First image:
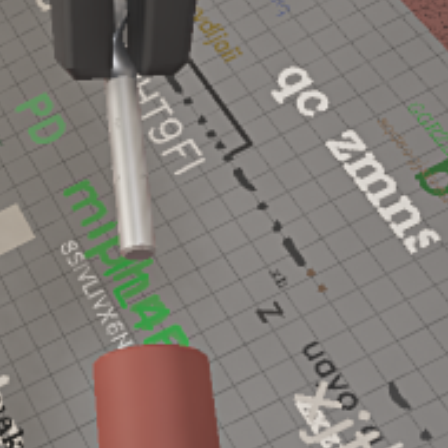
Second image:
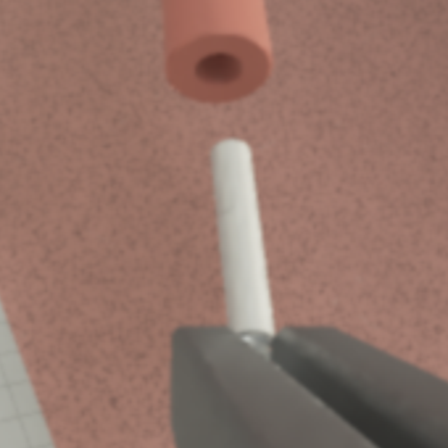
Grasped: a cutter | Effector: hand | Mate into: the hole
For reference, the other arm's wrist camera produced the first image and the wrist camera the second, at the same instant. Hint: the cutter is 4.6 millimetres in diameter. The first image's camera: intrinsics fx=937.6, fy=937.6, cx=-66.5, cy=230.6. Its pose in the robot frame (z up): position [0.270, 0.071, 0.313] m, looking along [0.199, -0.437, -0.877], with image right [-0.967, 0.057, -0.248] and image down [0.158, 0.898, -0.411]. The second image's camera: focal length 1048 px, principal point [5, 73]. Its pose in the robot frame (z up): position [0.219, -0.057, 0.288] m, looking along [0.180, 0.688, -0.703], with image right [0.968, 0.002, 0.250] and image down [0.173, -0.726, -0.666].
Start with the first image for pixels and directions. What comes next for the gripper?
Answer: It's lined up and straight, so push it straight in.
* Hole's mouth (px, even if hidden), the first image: [149, 360]
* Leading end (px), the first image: [138, 255]
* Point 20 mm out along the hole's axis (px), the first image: [134, 213]
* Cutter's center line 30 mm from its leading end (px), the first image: [118, 60]
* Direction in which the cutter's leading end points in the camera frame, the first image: [0.00, 0.90, -0.43]
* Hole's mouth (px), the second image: [218, 69]
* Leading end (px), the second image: [229, 149]
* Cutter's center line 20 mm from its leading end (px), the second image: [246, 293]
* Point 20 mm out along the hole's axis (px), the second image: [232, 192]
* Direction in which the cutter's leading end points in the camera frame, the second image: [0.06, -0.72, 0.70]
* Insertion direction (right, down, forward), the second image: [0.06, -0.72, 0.69]
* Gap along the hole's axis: 13.9 mm
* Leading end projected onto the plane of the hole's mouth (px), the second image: [220, 67]
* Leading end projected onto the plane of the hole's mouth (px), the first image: [149, 359]
